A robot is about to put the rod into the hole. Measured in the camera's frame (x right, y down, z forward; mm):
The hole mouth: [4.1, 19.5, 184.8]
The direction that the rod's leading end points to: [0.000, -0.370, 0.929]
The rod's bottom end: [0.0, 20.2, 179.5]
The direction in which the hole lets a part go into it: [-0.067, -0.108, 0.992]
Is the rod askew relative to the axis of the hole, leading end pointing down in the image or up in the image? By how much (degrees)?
up, 16°
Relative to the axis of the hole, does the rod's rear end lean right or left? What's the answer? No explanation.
left
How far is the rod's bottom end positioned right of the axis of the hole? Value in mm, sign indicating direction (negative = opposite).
-4.5
